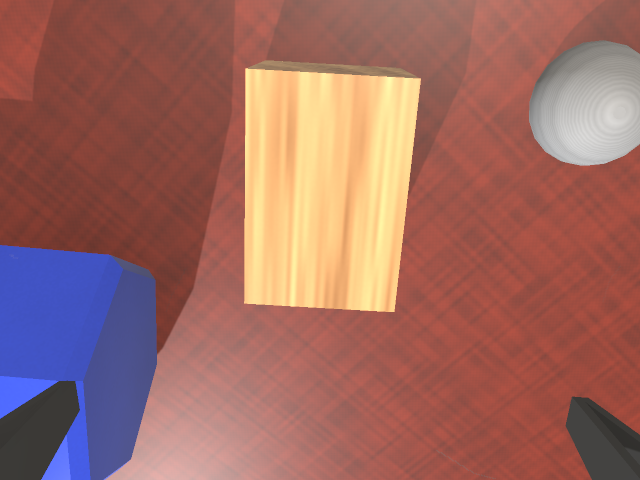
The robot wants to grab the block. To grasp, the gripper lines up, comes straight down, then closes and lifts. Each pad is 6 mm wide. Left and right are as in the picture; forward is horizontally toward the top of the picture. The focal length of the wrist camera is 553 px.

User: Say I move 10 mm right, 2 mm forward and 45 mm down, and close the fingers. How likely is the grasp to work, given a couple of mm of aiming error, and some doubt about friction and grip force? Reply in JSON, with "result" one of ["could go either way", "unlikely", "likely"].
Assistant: {"result": "could go either way"}
